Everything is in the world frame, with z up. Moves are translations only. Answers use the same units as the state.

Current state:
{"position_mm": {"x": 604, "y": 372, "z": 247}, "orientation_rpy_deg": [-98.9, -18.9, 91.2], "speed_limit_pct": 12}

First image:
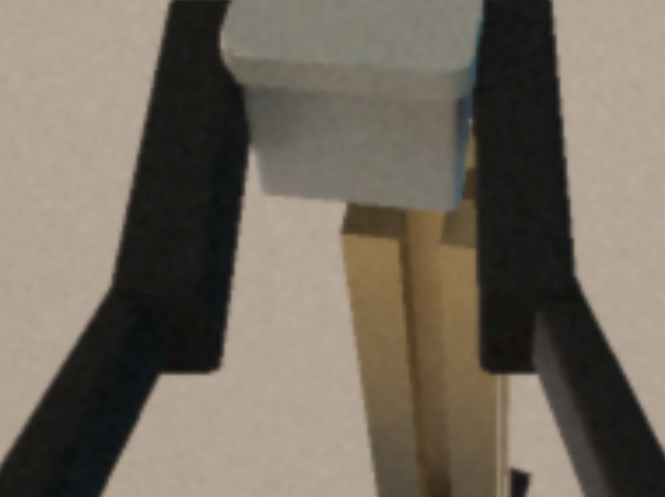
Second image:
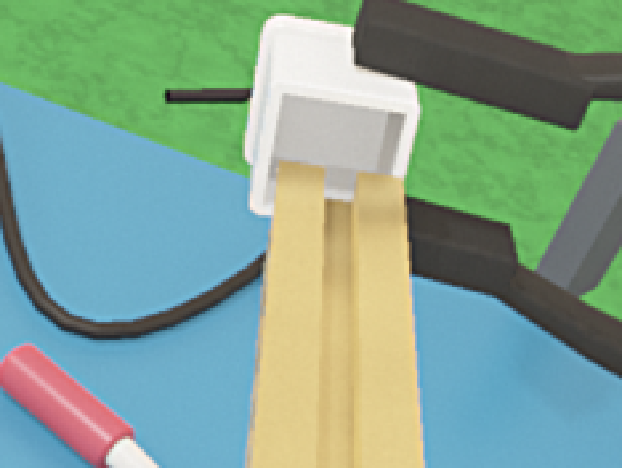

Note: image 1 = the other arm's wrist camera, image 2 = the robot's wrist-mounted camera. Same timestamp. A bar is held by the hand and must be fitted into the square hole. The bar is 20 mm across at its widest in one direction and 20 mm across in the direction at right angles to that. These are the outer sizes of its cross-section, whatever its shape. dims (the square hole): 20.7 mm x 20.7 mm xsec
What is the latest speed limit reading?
12%
